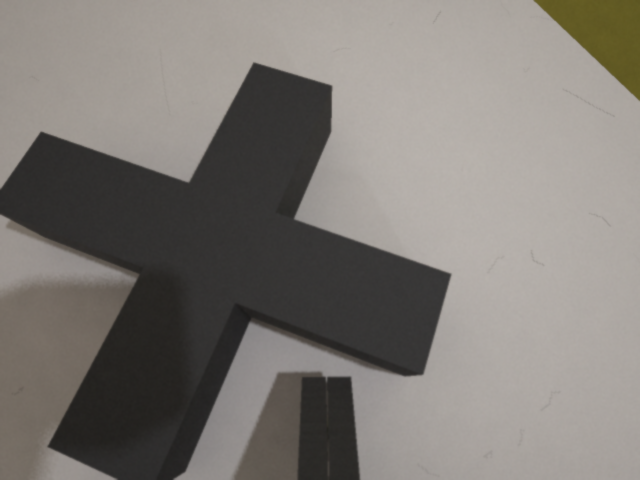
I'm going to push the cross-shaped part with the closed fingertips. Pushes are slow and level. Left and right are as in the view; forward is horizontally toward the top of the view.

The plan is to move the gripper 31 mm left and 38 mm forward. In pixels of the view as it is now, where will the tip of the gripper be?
[218, 263]

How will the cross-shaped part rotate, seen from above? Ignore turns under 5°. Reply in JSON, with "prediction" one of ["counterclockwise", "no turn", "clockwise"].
{"prediction": "no turn"}

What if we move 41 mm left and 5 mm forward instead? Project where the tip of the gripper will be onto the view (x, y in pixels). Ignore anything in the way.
[171, 382]

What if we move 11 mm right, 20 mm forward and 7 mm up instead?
[368, 321]

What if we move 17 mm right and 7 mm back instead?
[394, 434]

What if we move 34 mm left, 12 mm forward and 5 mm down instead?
[206, 357]

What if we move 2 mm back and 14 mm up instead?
[327, 417]
